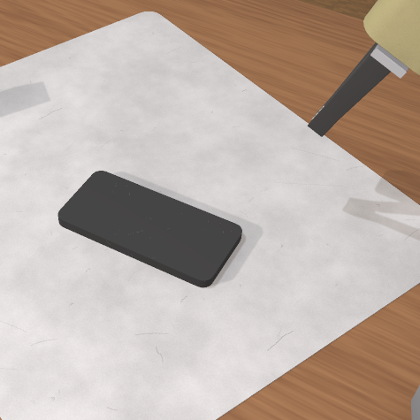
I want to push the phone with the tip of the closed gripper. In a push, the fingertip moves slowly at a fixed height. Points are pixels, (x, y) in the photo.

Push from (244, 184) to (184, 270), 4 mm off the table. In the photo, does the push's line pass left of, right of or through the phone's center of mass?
Right of it

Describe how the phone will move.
It slides, and turns clockwise by about 40° (seen from above).
